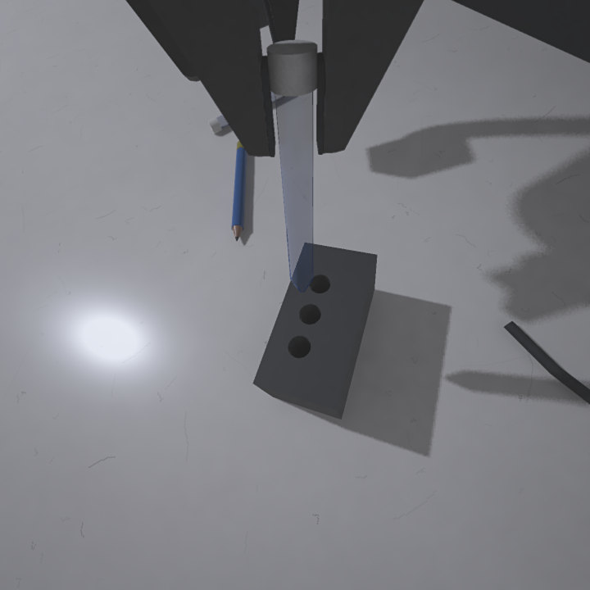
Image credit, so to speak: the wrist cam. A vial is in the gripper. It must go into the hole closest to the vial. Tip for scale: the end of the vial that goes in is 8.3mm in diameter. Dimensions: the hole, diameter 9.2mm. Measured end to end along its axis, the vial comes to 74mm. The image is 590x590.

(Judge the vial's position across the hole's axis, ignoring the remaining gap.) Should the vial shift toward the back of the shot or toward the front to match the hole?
Toward the front
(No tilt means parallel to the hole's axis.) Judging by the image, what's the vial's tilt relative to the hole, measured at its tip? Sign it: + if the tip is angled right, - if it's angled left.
-11°
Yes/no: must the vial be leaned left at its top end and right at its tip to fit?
yes
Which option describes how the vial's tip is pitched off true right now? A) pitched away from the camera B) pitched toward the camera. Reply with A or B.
B
